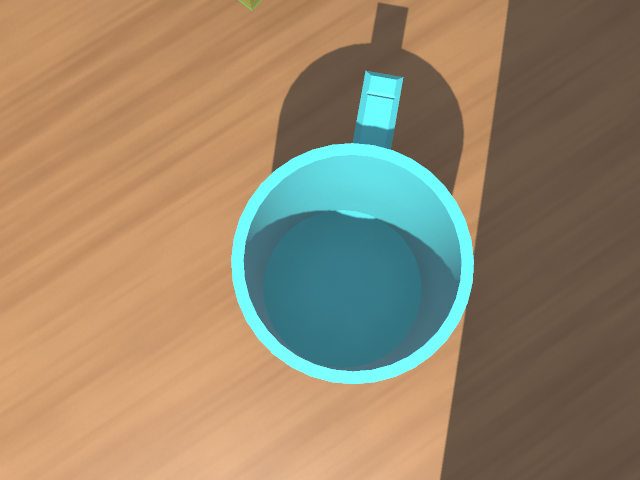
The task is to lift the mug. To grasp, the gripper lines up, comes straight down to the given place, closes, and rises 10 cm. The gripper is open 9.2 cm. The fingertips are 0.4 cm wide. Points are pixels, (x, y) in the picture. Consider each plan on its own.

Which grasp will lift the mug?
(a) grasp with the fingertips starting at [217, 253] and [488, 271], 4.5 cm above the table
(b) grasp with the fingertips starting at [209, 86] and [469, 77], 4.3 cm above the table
(a)
